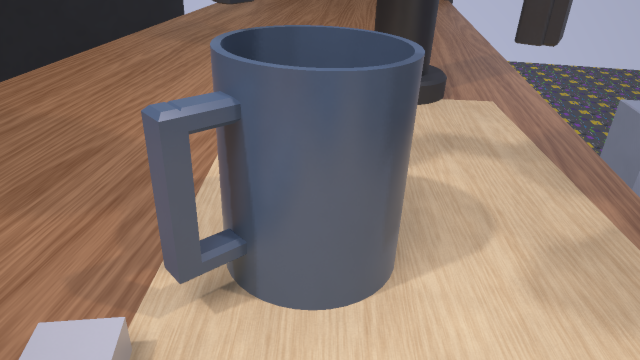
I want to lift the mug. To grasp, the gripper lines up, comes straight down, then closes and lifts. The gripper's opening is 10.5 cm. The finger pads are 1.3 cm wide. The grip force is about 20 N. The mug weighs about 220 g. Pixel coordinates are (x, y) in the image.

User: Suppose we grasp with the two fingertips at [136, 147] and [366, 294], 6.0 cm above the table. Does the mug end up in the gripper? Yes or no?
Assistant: Yes
